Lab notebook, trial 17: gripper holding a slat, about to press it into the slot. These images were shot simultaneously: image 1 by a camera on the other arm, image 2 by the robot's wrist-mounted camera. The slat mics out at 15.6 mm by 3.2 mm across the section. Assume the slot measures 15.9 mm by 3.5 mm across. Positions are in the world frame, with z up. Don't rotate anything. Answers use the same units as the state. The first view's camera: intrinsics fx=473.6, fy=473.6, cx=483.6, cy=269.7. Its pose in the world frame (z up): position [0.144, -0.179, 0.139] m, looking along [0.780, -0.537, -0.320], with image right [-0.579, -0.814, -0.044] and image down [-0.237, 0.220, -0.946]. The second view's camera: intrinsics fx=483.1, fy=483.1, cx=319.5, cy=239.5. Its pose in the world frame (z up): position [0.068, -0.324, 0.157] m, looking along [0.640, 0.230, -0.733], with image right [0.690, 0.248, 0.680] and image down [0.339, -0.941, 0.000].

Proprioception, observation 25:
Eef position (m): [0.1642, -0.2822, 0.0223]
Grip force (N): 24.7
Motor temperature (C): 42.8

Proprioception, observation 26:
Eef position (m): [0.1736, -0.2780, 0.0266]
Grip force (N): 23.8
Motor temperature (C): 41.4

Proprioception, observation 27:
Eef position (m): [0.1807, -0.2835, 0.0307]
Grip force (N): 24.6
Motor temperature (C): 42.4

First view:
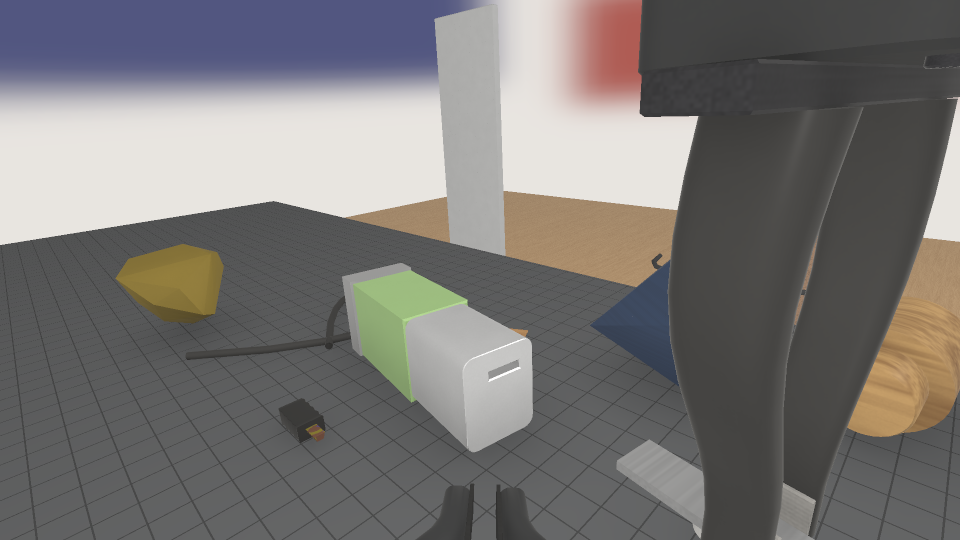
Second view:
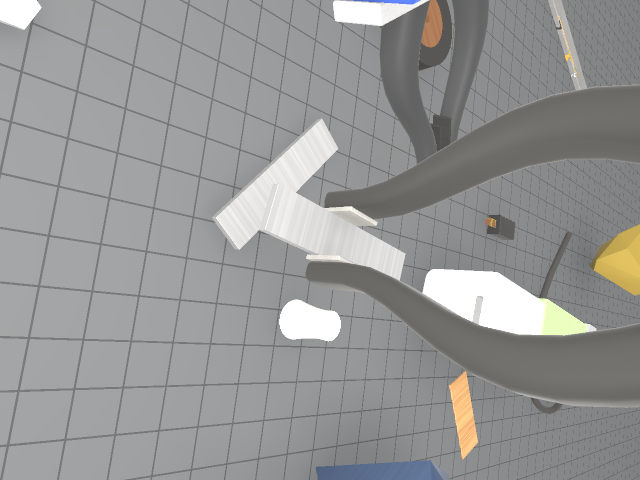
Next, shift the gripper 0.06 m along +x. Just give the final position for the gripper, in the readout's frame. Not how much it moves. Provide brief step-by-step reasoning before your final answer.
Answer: Now at [0.1807, -0.2835, 0.0307]
Move by [0.0600, 0.0000, 0.0000]
x: 0.1807 + 0.0600 = 0.2407
y: -0.2835 + 0.0000 = -0.2835
z: 0.0307 + 0.0000 = 0.0307
=> [0.2407, -0.2835, 0.0307]
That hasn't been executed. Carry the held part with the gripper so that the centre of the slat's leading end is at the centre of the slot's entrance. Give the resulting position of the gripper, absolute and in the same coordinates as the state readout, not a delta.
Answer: [0.2457, -0.2835, 0.0307]
